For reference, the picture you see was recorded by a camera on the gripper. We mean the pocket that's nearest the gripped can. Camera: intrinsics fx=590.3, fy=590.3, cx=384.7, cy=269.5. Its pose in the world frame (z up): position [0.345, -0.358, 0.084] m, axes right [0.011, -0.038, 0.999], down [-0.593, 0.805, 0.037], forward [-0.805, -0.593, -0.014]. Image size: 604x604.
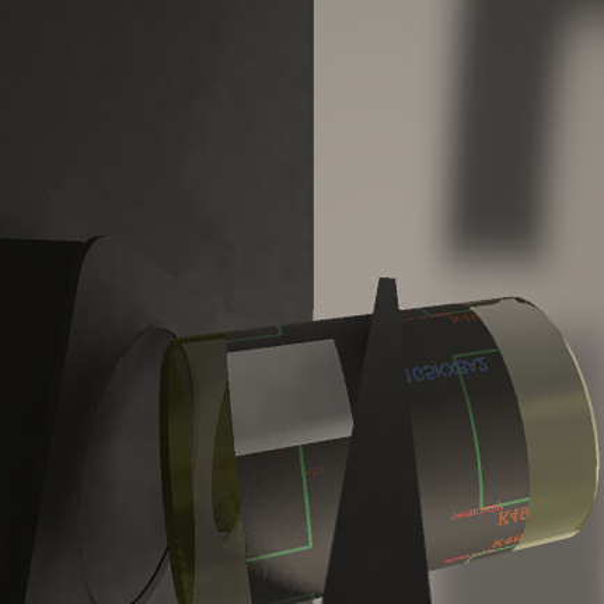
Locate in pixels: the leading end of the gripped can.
(179, 474)
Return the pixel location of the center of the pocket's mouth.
(153, 460)
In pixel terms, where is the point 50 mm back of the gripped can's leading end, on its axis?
(378, 439)
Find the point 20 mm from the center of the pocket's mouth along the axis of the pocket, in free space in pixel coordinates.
(231, 463)
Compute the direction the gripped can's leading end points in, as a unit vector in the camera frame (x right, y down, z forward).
[-0.96, 0.10, -0.25]
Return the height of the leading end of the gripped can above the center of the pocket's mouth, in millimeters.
9.3 mm
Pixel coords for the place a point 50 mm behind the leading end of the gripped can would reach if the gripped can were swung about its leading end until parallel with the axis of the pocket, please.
(385, 483)
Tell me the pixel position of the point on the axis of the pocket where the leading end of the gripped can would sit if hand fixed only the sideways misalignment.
(189, 461)
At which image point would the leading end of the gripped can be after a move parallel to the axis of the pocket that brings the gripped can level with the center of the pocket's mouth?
(141, 473)
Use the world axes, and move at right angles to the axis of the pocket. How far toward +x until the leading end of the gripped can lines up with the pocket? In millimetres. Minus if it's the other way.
-5.2
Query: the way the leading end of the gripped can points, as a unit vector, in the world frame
[0.13, 0.27, -0.96]
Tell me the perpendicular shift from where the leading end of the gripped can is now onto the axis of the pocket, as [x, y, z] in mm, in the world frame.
[-5.2, -4.9, 0.0]
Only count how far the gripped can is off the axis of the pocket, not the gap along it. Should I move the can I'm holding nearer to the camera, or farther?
I should move it farther.
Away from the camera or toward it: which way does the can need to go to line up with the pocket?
away
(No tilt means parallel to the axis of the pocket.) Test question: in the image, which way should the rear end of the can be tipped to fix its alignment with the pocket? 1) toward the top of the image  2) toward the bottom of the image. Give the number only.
2
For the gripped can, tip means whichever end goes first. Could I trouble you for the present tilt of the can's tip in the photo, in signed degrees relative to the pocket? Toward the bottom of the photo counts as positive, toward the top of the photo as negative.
+12°
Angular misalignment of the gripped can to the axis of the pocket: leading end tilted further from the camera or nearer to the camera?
Nearer
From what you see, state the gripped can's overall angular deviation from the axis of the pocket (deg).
17°
